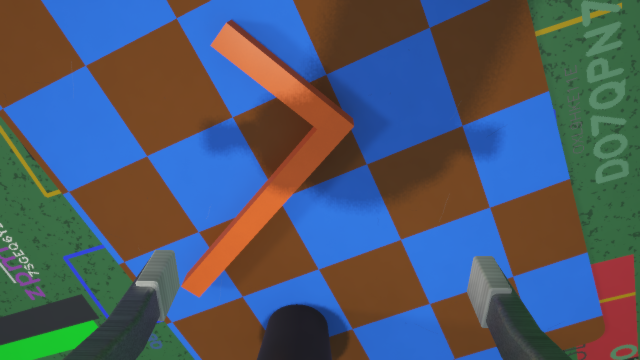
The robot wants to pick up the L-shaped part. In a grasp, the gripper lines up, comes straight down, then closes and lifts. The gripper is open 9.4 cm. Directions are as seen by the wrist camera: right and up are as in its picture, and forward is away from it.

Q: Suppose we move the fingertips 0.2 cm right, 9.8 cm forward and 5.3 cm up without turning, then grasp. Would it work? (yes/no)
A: no

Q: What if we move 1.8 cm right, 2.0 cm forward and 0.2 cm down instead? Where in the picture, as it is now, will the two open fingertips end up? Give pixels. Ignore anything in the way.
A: (244, 262) and (500, 267)
